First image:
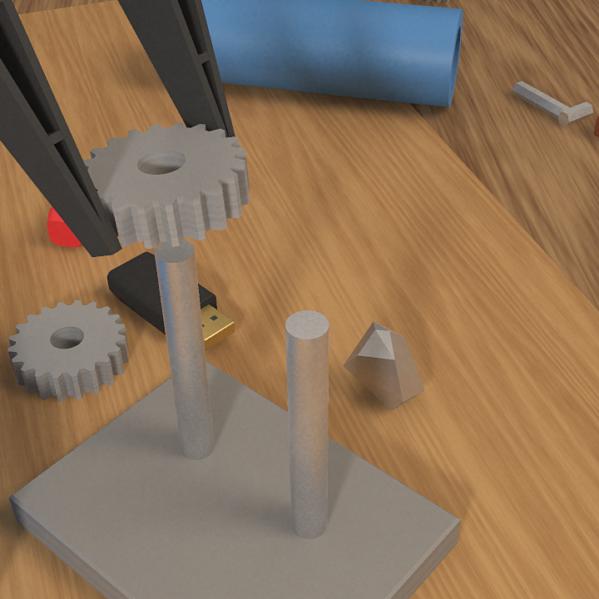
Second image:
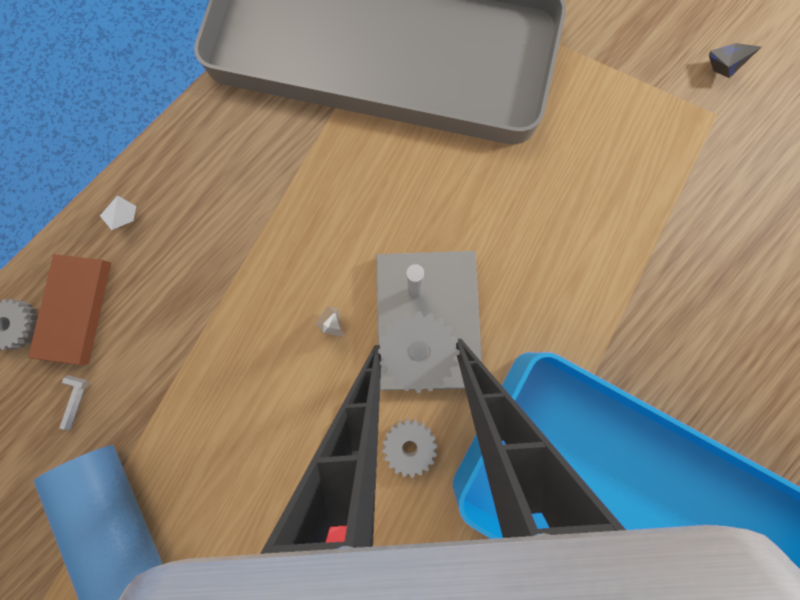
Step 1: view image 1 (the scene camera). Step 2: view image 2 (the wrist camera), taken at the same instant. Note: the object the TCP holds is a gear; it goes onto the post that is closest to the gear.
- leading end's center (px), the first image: [168, 201]
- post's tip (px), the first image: [174, 250]
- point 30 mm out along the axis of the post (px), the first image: [160, 129]
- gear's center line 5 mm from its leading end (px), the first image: [164, 181]
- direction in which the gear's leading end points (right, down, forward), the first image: [0.07, 0.79, 0.61]
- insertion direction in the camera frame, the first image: [0.01, 0.77, 0.64]
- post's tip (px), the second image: [418, 350]
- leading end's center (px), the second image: [418, 350]
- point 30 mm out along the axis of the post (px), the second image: [419, 350]
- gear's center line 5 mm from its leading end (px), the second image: [418, 351]
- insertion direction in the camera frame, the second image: [0.03, 0.13, 0.99]
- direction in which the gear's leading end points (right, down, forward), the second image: [0.03, 0.06, 1.00]
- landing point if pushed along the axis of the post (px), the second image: [418, 350]
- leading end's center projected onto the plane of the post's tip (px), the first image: [174, 250]
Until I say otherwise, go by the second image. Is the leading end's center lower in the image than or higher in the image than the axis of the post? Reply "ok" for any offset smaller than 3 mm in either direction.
ok
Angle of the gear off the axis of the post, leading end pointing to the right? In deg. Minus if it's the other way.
0
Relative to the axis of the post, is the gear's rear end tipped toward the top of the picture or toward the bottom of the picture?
down
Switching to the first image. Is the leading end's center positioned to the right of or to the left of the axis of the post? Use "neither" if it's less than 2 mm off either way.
neither
